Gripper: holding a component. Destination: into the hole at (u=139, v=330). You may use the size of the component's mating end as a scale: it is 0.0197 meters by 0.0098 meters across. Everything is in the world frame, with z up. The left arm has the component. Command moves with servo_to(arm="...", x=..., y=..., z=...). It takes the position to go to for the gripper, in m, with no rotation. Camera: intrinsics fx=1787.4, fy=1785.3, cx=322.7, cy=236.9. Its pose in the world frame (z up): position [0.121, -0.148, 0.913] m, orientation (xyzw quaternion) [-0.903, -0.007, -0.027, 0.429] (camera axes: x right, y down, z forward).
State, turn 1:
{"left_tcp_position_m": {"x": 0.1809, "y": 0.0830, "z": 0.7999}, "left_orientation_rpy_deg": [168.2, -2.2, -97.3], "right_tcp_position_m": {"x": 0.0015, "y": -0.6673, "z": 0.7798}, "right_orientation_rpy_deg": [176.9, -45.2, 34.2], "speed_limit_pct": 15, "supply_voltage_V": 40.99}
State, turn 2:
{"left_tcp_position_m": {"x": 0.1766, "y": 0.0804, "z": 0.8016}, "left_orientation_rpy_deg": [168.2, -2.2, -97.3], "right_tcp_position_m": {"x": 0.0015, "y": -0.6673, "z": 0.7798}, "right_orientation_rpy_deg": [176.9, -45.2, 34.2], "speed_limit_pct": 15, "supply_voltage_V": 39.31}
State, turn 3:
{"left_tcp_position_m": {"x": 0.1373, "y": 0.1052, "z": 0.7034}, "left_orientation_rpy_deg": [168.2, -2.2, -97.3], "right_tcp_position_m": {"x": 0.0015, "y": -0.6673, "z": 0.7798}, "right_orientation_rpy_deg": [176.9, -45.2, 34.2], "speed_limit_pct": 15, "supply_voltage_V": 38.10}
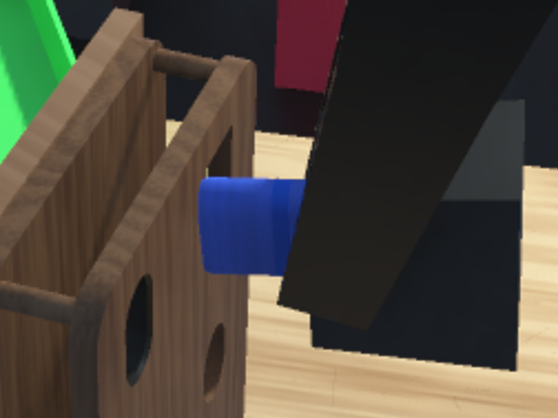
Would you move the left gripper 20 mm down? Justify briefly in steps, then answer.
Now at {"x": 0.1373, "y": 0.1052, "z": 0.7034}
Move by {"x": 0.0000, "y": 0.0000, "z": -0.0200}
x: 0.1373 + 0.0000 = 0.1373
y: 0.1052 + 0.0000 = 0.1052
z: 0.7034 - 0.0200 = 0.6834
Answer: servo_to(arm="left", x=0.1373, y=0.1052, z=0.6834)
